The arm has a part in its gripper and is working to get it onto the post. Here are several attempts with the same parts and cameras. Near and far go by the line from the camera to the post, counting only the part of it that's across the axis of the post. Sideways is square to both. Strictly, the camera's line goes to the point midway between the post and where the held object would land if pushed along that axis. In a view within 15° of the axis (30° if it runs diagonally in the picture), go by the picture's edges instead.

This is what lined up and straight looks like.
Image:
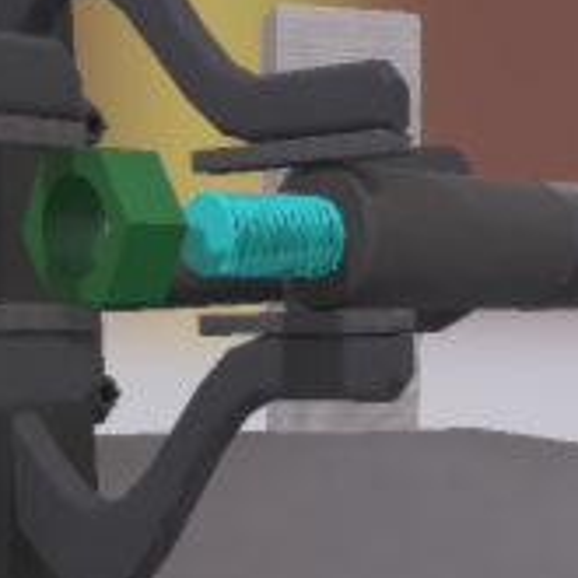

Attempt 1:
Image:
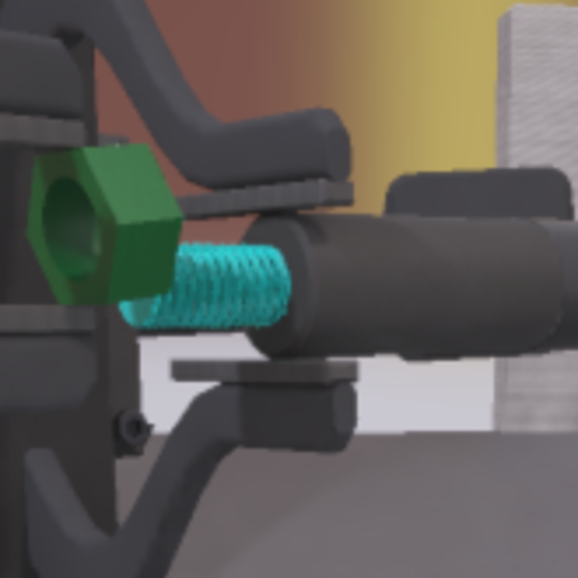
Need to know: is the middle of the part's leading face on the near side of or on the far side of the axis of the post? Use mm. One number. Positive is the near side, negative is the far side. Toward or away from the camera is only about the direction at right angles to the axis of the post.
6
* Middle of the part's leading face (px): [137, 222]

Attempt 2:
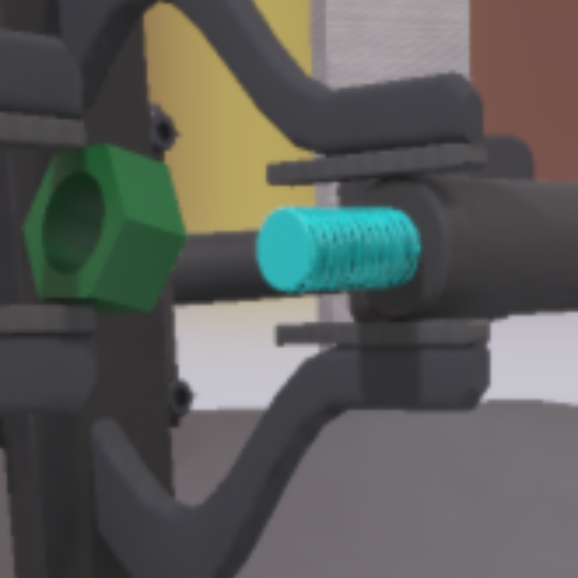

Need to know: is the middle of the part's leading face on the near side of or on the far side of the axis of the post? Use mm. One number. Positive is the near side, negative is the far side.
-4
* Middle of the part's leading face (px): [136, 241]

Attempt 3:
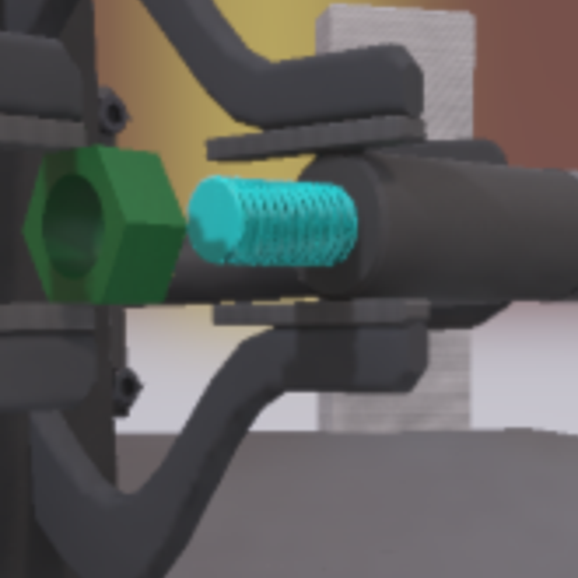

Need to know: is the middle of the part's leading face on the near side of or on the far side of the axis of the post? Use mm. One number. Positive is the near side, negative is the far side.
-2
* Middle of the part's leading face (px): [136, 231]

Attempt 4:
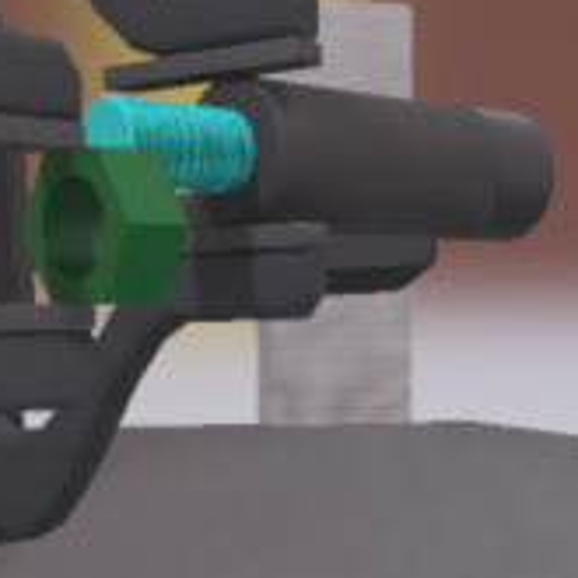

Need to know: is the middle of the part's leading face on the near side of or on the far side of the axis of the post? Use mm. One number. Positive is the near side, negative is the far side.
6
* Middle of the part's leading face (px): [136, 229]

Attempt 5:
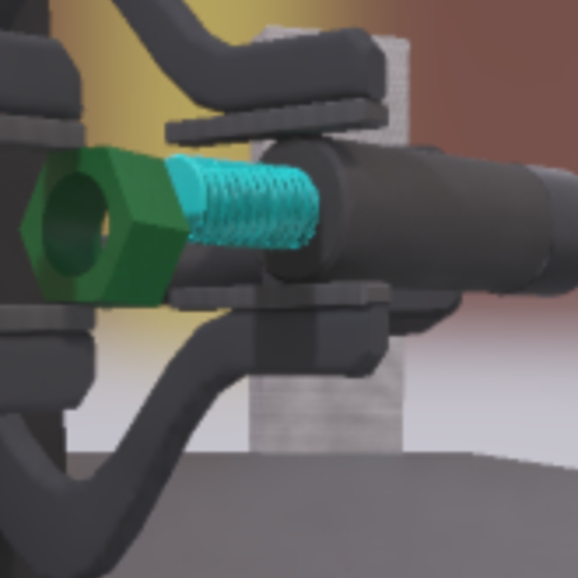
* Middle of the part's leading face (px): [135, 235]

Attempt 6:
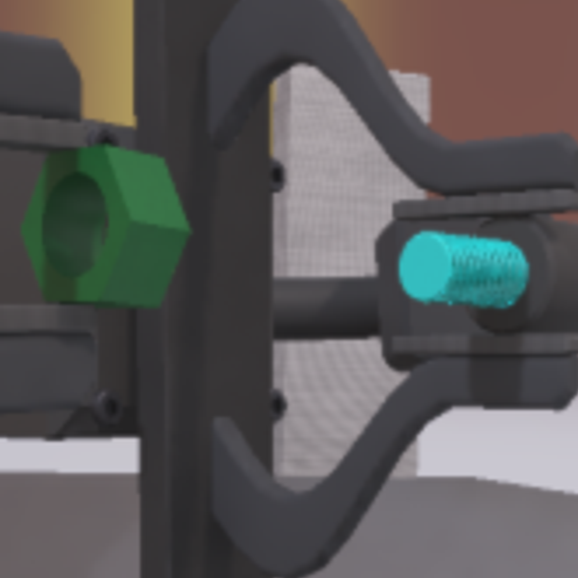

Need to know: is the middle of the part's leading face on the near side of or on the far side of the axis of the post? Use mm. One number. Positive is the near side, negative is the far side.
5
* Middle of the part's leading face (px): [135, 235]

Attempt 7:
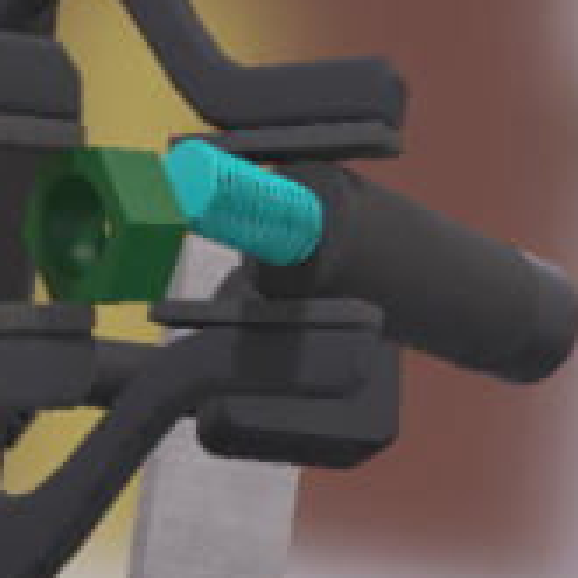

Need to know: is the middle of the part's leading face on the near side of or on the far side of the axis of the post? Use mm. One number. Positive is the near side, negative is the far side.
-1
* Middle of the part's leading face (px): [136, 229]
